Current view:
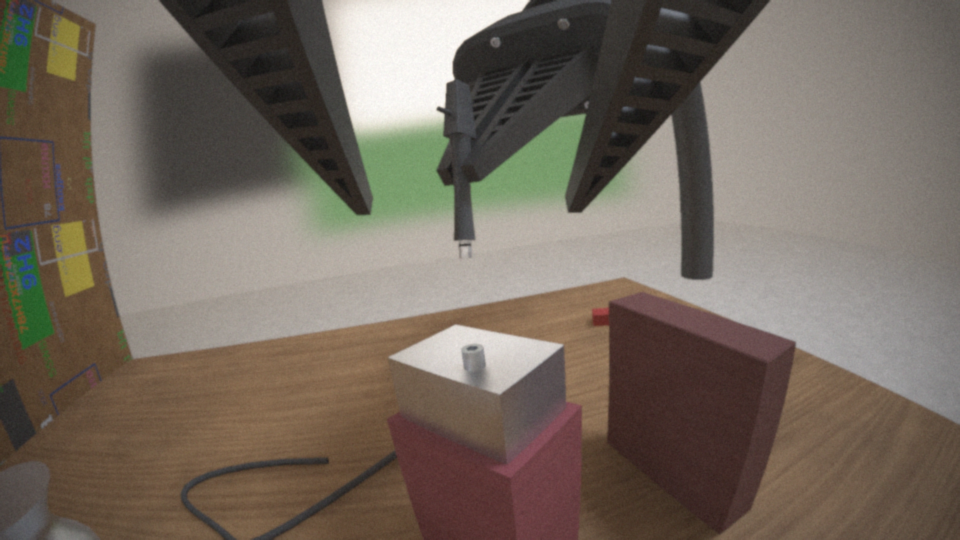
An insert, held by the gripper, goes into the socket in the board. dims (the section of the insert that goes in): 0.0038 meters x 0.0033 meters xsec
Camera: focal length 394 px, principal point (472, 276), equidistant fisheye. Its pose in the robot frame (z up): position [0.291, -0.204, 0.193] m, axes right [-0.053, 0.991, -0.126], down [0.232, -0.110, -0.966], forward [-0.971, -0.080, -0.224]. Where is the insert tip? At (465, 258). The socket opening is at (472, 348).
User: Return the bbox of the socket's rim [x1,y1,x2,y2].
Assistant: [465, 345, 478, 350]
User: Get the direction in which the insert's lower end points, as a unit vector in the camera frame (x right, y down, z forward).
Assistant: [0.05, 1.00, 0.03]
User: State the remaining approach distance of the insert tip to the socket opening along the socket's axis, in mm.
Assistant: 26.5 mm
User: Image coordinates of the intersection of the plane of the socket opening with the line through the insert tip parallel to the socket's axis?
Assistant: (476, 341)
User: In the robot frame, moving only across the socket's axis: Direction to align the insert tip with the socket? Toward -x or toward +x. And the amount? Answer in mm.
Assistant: +x, 4.6 mm
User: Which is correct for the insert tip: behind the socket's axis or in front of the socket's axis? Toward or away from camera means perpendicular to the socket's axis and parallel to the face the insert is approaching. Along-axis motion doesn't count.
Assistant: behind
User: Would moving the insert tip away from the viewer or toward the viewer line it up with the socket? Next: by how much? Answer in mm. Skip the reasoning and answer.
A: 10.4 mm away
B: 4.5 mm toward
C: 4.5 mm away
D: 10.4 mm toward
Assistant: B
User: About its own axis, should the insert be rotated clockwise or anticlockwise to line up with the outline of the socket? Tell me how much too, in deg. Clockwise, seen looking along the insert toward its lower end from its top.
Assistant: Unclear from this view: somewhere between 18 degrees clockwise and 18 degrees anticlockwise. A closer look or another angle would help.
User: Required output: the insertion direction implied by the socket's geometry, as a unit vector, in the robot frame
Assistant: [0.00, 0.00, -1.00]
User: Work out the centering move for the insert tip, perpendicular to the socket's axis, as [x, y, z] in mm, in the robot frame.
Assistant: [4.6, -1.2, 0.0]
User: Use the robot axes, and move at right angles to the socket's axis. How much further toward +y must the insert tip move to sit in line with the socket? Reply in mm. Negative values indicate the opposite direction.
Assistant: -1.2
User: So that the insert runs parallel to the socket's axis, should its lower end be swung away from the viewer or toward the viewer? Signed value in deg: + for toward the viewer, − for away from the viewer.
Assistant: -11
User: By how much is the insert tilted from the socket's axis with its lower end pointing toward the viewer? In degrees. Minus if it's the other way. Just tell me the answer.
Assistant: 11
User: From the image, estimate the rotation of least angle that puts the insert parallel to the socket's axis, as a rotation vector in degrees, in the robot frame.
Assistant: [4, 11, 0]
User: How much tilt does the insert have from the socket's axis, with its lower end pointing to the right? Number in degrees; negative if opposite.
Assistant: -5
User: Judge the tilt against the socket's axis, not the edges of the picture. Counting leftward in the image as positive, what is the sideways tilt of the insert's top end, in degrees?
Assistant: -5°
